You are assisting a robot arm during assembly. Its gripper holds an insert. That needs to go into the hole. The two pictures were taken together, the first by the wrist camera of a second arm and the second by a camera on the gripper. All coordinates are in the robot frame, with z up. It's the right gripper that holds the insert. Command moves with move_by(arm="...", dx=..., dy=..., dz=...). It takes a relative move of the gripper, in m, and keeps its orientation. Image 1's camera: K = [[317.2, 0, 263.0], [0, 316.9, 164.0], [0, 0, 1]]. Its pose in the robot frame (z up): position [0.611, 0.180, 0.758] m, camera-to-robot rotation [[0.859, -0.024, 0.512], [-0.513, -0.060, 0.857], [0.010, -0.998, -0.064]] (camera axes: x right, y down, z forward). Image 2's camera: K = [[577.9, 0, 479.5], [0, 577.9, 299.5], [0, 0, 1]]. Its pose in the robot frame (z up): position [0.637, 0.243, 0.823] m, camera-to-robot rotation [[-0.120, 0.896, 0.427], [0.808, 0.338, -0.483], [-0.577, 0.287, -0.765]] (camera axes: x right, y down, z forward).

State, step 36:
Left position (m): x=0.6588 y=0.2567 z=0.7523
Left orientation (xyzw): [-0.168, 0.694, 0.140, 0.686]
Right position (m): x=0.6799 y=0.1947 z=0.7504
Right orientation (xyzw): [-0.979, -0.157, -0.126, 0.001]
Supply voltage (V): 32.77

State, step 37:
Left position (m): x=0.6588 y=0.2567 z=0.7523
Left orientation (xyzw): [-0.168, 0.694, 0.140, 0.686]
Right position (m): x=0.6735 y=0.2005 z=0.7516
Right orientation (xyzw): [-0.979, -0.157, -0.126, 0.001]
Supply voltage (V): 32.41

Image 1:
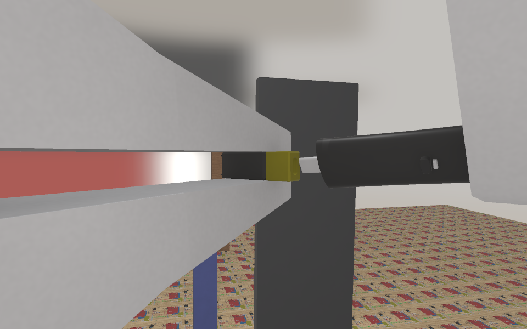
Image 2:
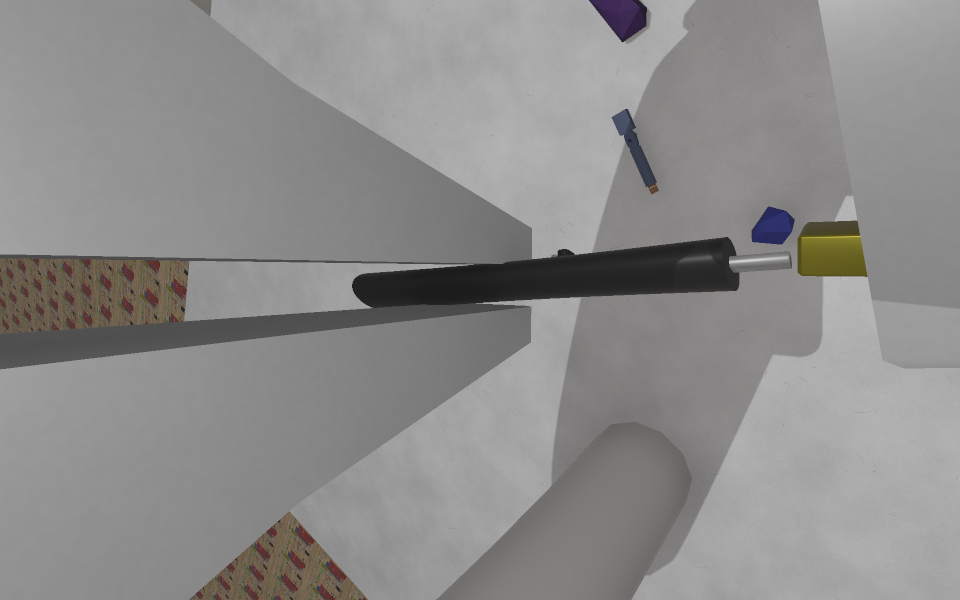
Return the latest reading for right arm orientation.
[-0.979, -0.157, -0.126, 0.001]

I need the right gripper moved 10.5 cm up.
move_by(arm="right", dx=0.0000, dy=0.0000, dz=0.1050)
